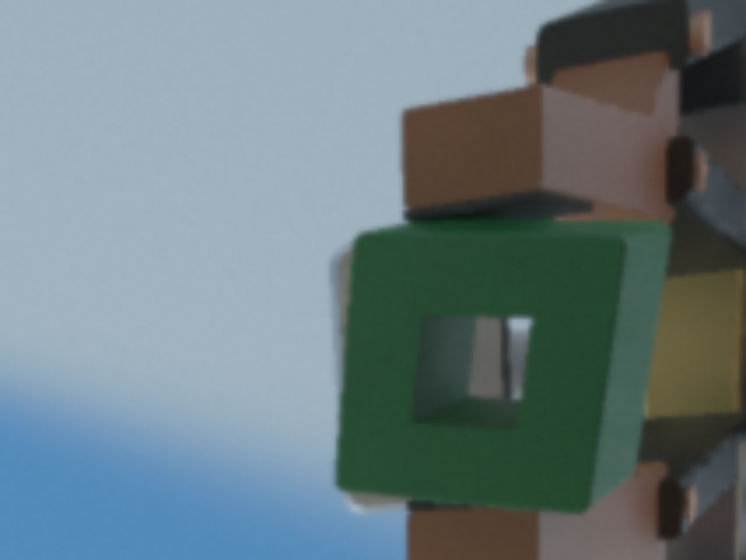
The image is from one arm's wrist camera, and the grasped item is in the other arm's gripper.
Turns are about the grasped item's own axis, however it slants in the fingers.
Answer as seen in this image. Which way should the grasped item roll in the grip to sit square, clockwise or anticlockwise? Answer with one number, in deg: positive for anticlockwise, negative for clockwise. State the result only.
8.4
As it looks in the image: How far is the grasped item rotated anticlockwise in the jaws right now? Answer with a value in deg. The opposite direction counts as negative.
-8.4
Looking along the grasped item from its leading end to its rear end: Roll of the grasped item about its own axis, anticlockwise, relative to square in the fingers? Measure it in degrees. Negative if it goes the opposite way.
-8.4
